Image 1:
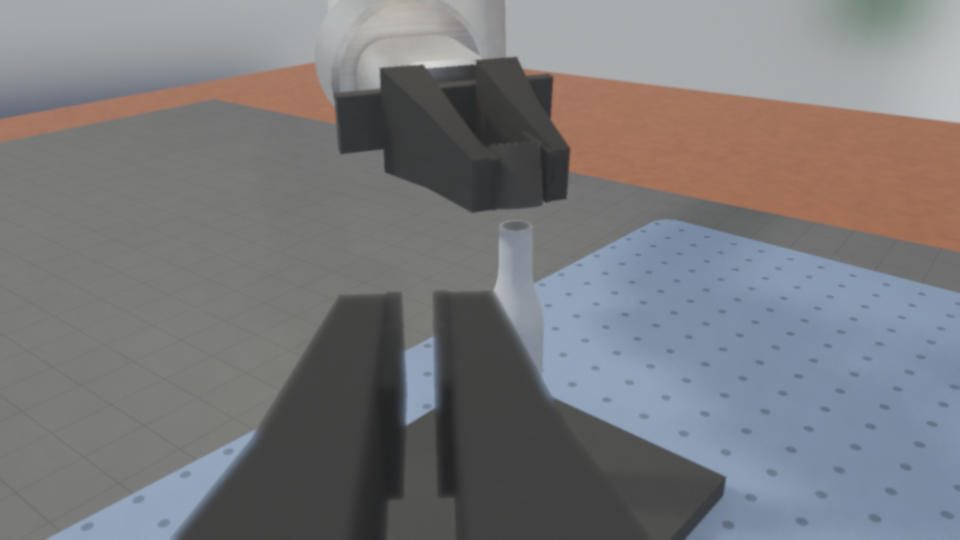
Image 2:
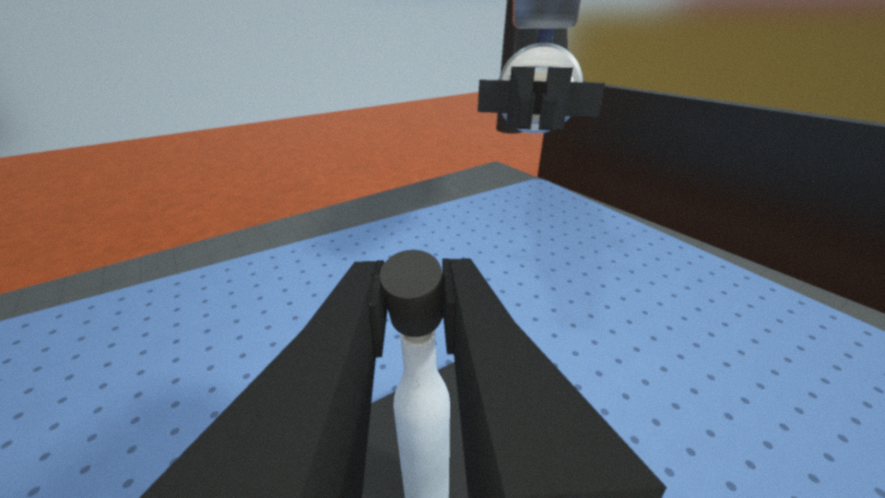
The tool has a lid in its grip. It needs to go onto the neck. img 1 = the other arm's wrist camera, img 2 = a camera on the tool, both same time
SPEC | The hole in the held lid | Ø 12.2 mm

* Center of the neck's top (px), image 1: (515,225)
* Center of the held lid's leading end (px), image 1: (517,206)
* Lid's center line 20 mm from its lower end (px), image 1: (514,146)
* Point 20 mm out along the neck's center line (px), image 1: (516,168)
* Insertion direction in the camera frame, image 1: [0.01, 0.91, 0.41]
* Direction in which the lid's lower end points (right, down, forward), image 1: [0.06, 0.98, 0.16]
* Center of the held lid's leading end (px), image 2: (416,313)
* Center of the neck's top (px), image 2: (417,332)
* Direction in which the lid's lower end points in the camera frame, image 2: [0.02, 0.67, 0.74]
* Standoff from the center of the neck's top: 0.71 cm
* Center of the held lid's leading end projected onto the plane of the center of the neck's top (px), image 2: (417,329)
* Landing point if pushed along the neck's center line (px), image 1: (517,226)
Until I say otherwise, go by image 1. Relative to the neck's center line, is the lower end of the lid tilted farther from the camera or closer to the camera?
Closer
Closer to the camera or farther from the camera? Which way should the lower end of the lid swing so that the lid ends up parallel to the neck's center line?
Farther
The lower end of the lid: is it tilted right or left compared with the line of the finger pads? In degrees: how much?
Left, 3°
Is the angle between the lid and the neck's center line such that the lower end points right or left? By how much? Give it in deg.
Right, 4°
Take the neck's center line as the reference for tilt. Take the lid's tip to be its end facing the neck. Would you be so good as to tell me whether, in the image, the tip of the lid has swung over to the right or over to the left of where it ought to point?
It has swung 4° over to the right.
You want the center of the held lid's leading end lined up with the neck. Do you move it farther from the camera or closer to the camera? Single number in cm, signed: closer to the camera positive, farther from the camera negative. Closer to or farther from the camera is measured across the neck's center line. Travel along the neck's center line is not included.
-0.09
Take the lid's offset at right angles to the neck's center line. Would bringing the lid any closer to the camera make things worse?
Yes
